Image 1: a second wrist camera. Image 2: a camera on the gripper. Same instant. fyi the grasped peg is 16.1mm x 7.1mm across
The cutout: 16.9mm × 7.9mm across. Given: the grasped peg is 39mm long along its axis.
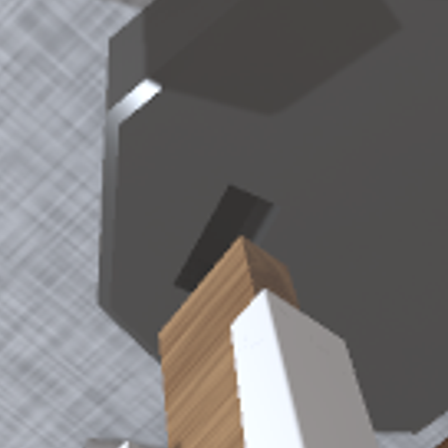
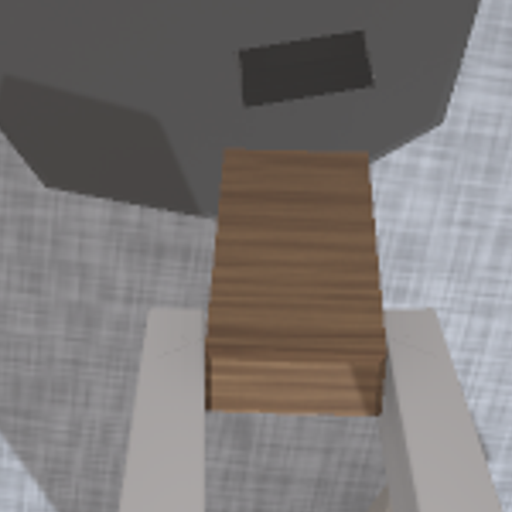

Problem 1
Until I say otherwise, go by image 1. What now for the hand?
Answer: Tilt the grasped peg's tail end 2 degrees away from the camera, pivoting on its tip. Turn it 11 degrees counterclockwise, as seen from its tail end. Shift the grasped peg 1.5 mm right and 4.3 mm away from the camera. Then push it straight in.
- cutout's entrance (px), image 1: (226, 246)
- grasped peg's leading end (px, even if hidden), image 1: (222, 297)
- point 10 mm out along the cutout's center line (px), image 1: (231, 283)
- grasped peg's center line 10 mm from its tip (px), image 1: (229, 338)
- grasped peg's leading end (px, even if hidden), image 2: (295, 175)
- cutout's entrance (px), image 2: (304, 69)
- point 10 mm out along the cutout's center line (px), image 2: (308, 103)
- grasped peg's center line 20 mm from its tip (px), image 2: (295, 271)
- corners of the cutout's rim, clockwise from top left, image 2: (232, 51), (366, 29), (374, 86), (243, 108)
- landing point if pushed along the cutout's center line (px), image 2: (287, 98)
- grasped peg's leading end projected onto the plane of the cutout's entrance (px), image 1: (212, 220)
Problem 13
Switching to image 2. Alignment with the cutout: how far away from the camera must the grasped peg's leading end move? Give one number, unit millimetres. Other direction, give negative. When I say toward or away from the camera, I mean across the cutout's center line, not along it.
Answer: -3.8
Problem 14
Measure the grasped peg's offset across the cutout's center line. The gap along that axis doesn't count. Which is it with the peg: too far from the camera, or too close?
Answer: Too far from the camera, 3.8 mm.
